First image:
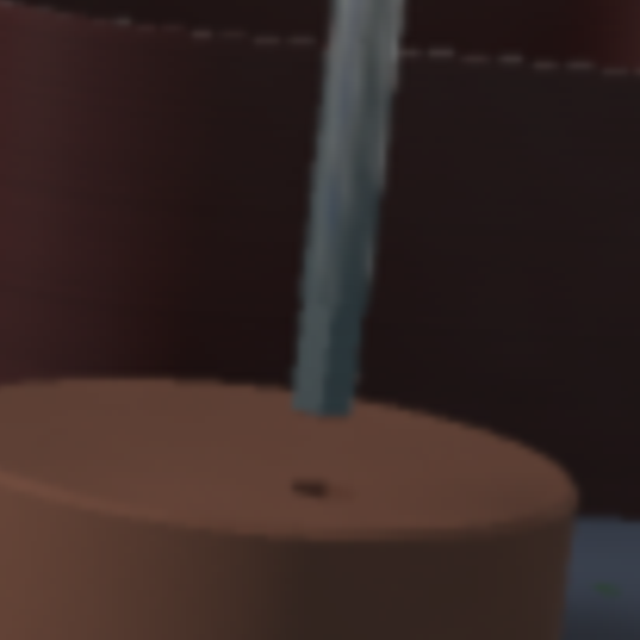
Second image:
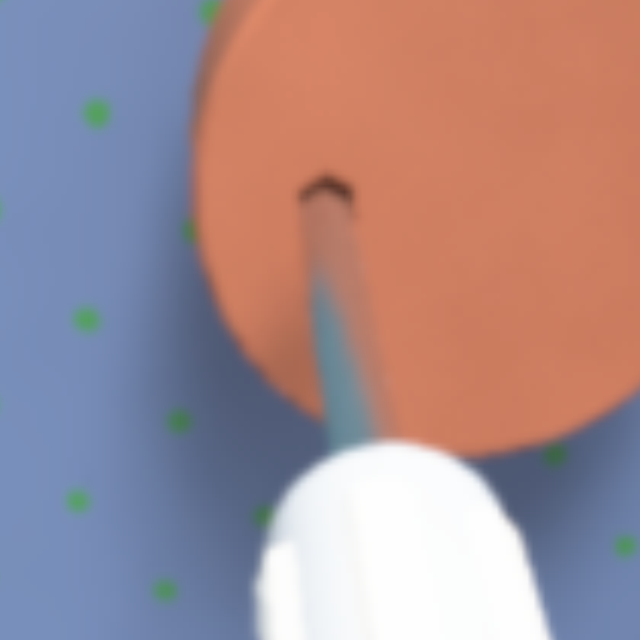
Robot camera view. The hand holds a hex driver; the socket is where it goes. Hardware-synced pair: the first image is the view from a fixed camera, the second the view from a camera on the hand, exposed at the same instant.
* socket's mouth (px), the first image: (324, 490)
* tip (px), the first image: (322, 413)
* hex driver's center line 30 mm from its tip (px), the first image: (359, 75)
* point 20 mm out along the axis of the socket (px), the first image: (348, 269)
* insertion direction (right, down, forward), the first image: [-0.12, 0.97, 0.19]
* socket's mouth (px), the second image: (327, 205)
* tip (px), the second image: (323, 216)
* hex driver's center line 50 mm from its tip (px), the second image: (361, 425)
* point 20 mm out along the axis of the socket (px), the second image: (340, 275)
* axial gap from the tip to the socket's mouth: 7.3 mm
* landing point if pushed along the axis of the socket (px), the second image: (319, 192)
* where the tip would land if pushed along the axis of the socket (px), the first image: (313, 492)

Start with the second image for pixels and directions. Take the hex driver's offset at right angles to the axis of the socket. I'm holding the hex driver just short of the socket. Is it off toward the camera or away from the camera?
It's off toward the camera.
